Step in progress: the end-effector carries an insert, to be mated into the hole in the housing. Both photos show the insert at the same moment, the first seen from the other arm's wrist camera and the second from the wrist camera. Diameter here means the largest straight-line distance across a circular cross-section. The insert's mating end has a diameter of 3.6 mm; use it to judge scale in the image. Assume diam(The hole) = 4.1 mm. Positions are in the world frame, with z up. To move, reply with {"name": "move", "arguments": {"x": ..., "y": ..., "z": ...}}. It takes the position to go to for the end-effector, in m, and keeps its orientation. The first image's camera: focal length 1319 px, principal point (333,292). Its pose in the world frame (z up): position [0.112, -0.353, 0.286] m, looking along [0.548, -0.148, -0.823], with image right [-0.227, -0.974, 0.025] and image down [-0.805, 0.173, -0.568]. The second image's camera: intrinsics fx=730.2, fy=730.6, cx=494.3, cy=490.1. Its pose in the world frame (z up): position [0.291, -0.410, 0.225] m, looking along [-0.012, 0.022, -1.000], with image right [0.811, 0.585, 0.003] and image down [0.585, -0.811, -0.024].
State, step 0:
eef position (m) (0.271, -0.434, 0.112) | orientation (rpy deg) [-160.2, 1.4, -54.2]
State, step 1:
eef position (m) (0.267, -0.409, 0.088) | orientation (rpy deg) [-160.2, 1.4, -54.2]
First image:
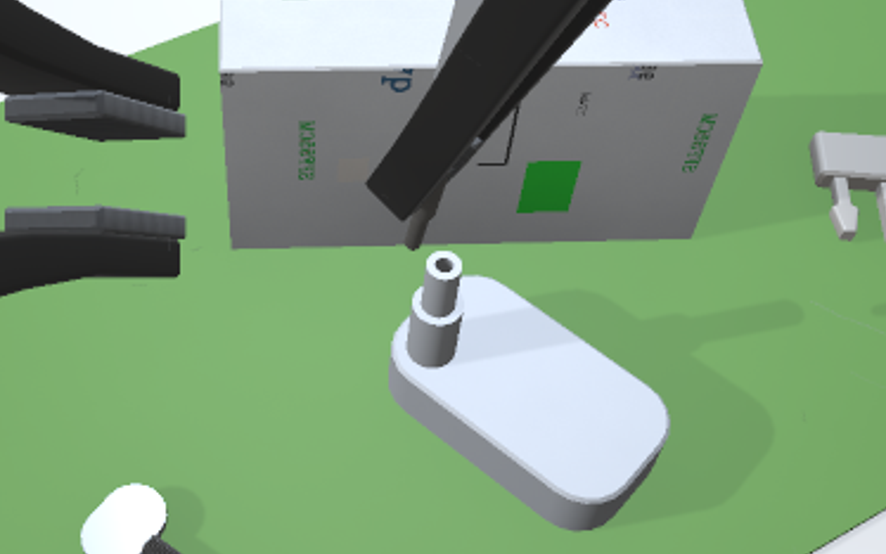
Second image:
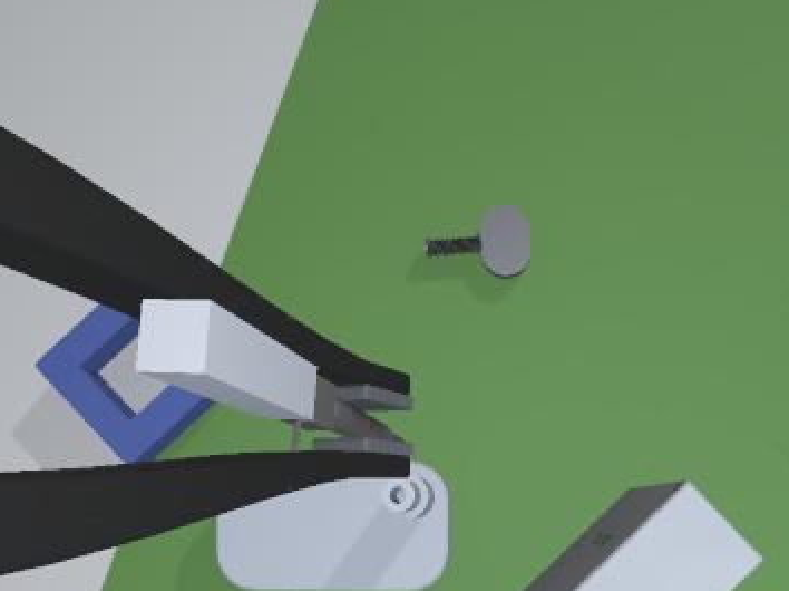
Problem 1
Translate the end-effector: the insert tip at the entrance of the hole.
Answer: {"name": "move", "arguments": {"x": 0.271, "y": -0.419, "z": 0.072}}
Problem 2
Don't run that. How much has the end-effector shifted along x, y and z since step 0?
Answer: (-0.004, 0.025, -0.024)
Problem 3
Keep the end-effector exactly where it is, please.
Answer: {"name": "move", "arguments": {"x": 0.267, "y": -0.409, "z": 0.088}}
